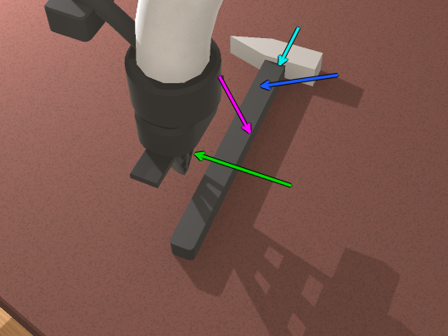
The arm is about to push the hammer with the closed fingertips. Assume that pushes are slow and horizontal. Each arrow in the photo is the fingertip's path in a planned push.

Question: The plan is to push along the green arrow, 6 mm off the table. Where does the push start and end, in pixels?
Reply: From (290, 185) to (196, 154)

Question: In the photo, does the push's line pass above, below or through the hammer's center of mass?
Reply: Below it

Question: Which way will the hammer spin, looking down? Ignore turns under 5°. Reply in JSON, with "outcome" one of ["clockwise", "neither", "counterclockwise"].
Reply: {"outcome": "clockwise"}
